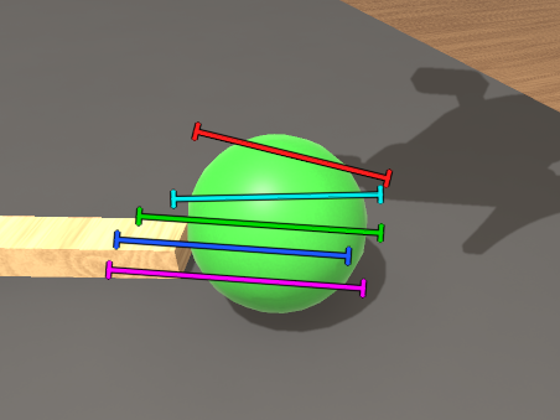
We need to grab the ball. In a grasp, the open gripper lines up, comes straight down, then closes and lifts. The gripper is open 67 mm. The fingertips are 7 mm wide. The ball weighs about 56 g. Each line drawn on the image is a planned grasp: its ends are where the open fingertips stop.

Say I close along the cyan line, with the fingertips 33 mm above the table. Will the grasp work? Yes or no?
Yes
